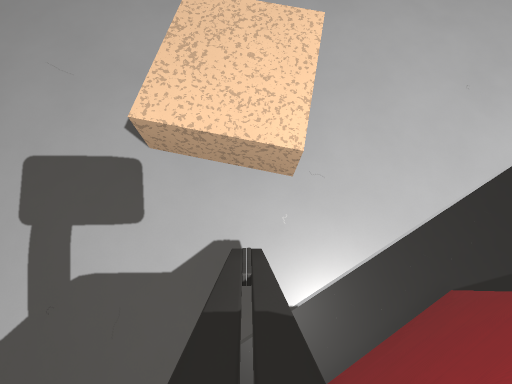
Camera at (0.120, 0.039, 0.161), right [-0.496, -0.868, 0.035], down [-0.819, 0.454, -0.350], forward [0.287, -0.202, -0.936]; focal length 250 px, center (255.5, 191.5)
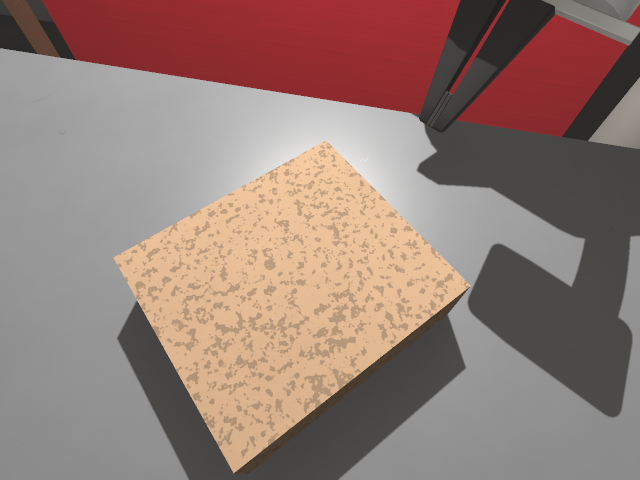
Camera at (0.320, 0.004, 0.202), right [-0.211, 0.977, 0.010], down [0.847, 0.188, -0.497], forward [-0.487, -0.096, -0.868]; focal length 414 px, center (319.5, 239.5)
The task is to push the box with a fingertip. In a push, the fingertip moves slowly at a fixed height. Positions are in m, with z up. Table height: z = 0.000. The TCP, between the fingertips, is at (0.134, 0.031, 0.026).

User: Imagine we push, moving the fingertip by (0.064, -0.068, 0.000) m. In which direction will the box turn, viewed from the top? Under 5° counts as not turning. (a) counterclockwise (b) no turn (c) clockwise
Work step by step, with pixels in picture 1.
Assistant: The push goes from (246, 252) to (289, 113).
In picture 1, it goes mostly up.
The center of mass is at (238, 79). Projected to the push's height, it's at (238, 70).
The push's line passes right of the center of mass.
Pushing up, right of the center of mass, turns it counterclockwise.
Answer: a
